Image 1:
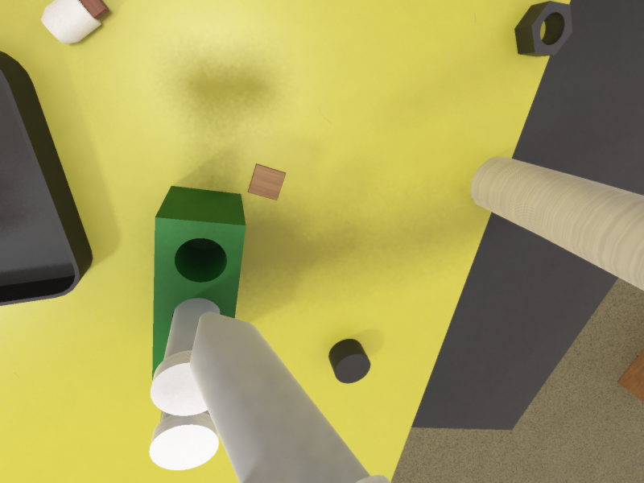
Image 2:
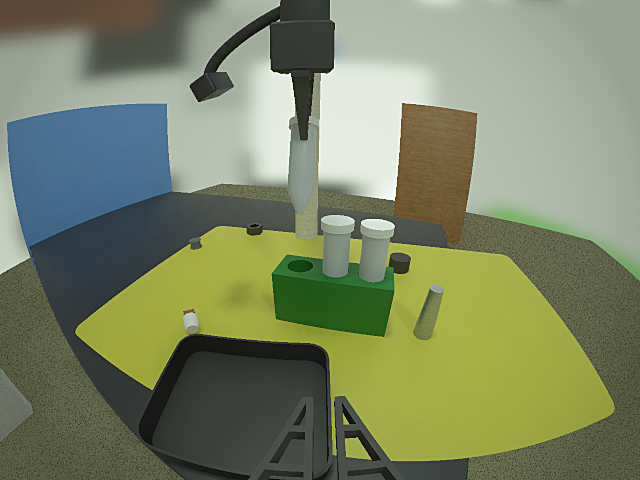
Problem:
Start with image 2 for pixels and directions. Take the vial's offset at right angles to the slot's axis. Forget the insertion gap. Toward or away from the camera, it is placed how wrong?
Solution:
Too far away from the camera
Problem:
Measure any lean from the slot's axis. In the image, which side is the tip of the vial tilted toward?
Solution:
Left
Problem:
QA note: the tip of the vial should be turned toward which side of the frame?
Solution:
Right
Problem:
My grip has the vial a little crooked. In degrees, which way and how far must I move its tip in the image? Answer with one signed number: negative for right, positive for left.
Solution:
-2°
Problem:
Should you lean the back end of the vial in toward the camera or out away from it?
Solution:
toward
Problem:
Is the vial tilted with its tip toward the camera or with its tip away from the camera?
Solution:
It's tilted 19° with its tip toward the camera.
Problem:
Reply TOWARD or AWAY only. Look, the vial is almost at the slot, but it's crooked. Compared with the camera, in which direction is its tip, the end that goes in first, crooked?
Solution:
TOWARD
